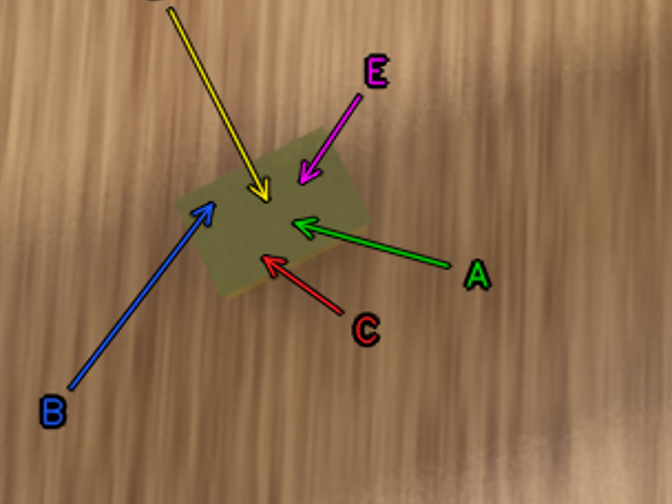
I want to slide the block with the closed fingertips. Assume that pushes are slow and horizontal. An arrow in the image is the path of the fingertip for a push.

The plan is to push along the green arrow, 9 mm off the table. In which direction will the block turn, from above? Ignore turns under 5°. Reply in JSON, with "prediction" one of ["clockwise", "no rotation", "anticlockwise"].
{"prediction": "anticlockwise"}
